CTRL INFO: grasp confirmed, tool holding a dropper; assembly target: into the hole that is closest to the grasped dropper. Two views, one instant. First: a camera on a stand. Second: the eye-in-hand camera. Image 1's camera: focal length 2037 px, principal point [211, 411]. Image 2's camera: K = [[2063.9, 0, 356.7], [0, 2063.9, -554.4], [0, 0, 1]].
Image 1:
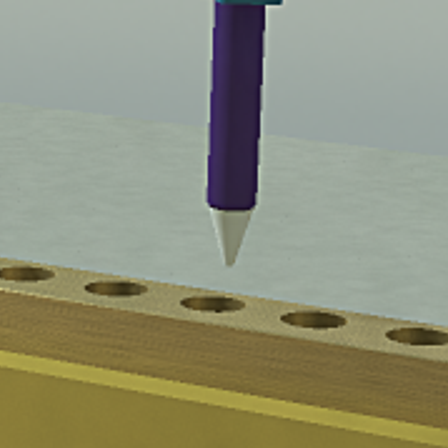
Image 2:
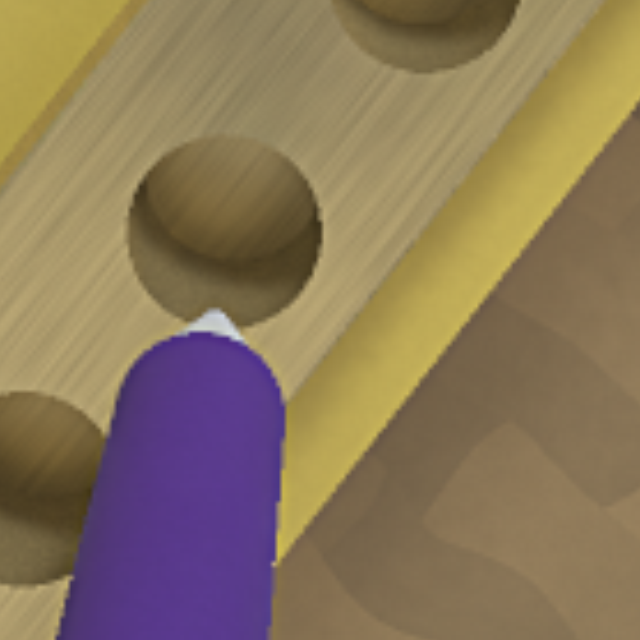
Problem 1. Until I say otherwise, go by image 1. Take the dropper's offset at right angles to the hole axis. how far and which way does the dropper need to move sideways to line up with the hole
3.7 mm left
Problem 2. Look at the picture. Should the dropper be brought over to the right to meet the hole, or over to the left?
left
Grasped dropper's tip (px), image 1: [228, 265]
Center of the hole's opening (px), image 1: [213, 304]
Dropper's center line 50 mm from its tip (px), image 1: [237, 73]
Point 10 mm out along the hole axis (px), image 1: [214, 266]
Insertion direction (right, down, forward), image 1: [-0.04, 0.96, 0.29]
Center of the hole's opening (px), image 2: [224, 232]
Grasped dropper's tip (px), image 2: [214, 324]
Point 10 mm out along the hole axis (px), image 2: [216, 277]
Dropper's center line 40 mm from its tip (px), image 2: [172, 588]
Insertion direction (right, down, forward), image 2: [0.00, 0.00, 1.00]
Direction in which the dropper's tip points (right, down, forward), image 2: [0.00, 0.00, 1.00]
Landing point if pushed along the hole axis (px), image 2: [222, 274]
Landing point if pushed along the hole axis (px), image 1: [227, 303]
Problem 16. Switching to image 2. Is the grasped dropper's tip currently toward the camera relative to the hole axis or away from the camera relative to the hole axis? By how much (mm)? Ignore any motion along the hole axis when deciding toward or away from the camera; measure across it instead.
Away, 3.7 mm
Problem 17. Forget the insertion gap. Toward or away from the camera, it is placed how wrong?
Too far away from the camera
